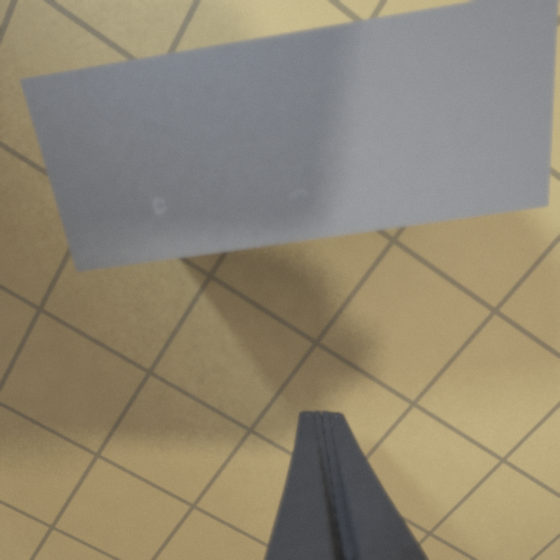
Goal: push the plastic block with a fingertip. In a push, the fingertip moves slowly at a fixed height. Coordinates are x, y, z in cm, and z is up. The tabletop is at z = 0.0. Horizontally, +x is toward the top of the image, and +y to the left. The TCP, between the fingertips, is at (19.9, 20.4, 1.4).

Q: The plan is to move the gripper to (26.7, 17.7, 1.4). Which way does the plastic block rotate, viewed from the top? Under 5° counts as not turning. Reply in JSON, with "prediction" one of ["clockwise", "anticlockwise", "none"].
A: {"prediction": "anticlockwise"}
